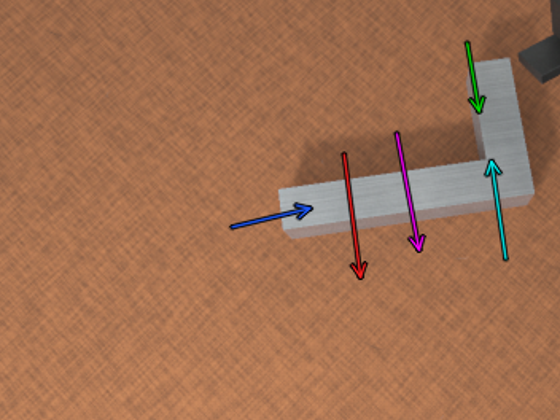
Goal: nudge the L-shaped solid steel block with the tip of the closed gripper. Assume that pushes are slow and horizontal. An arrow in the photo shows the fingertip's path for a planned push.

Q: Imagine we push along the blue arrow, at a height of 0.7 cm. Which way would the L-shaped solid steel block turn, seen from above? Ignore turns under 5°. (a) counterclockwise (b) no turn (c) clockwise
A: b
